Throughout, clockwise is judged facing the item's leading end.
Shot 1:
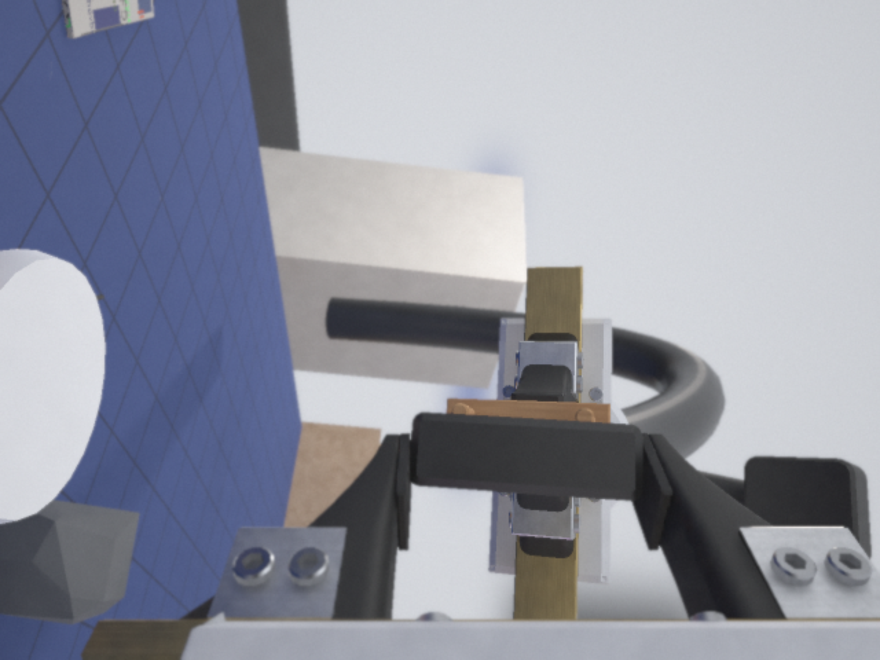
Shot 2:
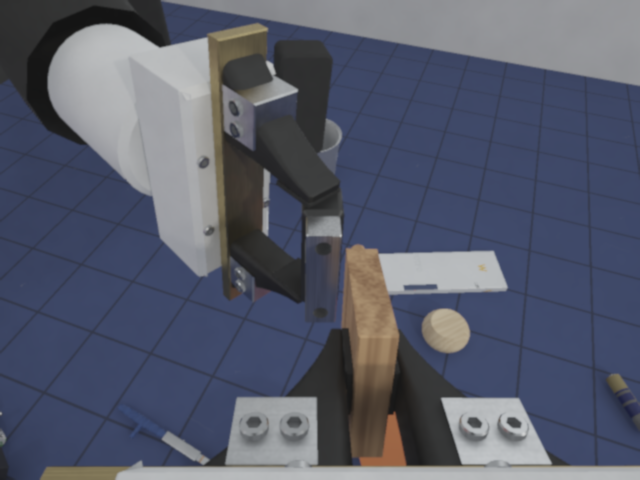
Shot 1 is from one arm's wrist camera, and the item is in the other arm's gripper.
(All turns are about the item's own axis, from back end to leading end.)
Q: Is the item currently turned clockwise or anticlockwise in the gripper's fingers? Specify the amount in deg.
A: 0°
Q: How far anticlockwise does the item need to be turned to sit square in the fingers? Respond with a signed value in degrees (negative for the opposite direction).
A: 0
